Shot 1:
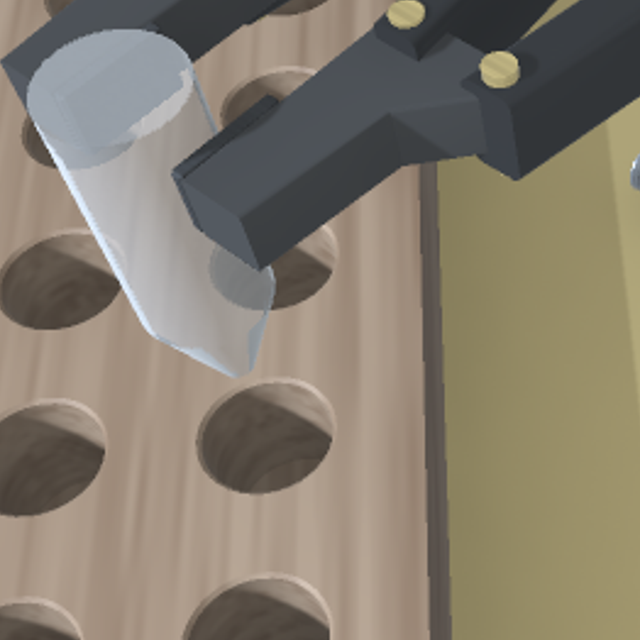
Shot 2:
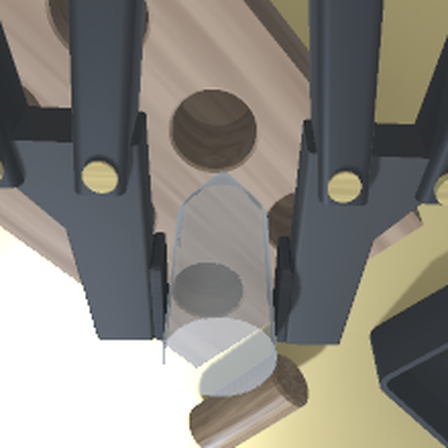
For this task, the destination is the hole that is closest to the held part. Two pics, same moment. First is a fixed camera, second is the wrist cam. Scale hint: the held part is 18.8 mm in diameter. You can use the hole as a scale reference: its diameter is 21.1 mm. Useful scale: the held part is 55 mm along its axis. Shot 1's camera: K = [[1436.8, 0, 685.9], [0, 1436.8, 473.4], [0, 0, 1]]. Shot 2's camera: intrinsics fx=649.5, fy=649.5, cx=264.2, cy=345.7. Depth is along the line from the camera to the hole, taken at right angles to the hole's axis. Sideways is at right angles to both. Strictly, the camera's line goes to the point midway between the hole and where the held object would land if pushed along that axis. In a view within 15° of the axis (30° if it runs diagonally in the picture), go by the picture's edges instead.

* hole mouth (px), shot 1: (266, 434)
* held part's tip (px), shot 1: (238, 364)
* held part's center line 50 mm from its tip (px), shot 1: (125, 118)
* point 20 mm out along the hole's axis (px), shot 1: (232, 361)
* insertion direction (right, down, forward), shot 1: [0.00, 0.52, 0.86]
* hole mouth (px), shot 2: (214, 132)
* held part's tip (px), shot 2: (223, 181)
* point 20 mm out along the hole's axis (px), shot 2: (212, 174)
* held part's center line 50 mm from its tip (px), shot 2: (220, 337)
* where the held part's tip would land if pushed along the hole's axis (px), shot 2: (224, 134)
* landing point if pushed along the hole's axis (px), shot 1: (275, 443)

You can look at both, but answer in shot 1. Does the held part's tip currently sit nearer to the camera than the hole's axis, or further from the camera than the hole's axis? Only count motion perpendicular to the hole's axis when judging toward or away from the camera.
nearer
